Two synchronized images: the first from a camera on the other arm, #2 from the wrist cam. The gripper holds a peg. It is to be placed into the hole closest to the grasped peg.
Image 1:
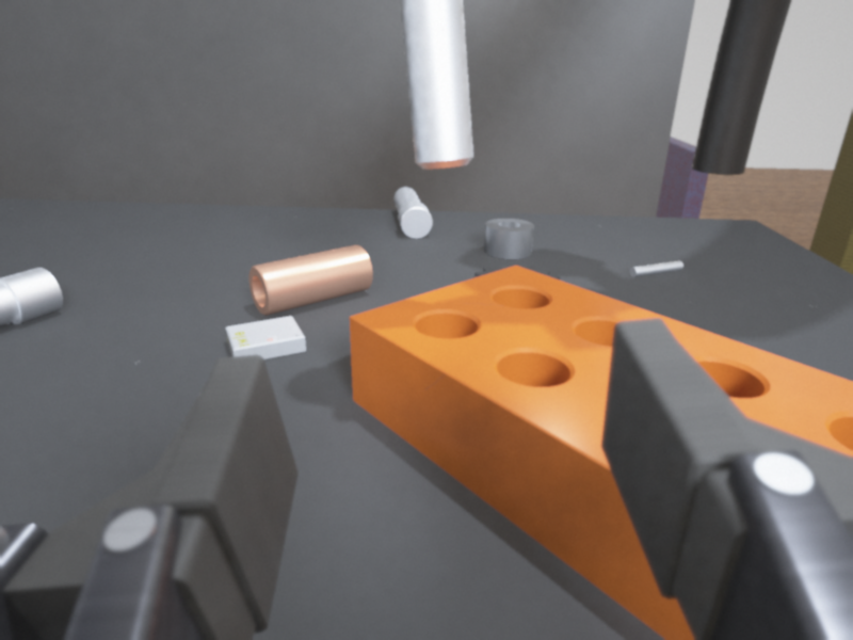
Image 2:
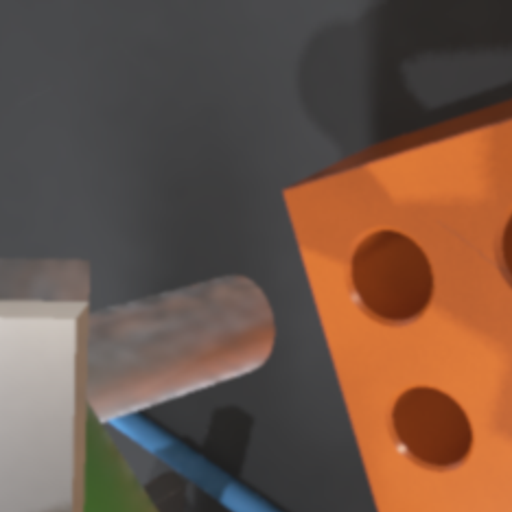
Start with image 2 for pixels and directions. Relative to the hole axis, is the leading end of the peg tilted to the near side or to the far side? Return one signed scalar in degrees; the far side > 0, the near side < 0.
3
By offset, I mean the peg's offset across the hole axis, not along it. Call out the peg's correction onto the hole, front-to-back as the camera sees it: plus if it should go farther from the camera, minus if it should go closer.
+7 mm
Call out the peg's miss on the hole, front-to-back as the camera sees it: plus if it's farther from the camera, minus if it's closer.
-7 mm
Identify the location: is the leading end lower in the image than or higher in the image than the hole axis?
higher
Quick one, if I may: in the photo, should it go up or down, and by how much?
Down, 7 mm
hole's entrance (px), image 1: (446, 323)
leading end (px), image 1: (445, 166)
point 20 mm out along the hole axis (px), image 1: (448, 260)
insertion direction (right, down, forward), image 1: [-0.01, 0.91, 0.41]
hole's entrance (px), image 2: (387, 278)
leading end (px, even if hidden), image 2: (246, 321)
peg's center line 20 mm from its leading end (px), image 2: (159, 348)
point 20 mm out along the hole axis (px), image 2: (326, 315)
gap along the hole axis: 45 mm
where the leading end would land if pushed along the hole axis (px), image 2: (399, 232)
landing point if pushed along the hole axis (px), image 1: (441, 309)
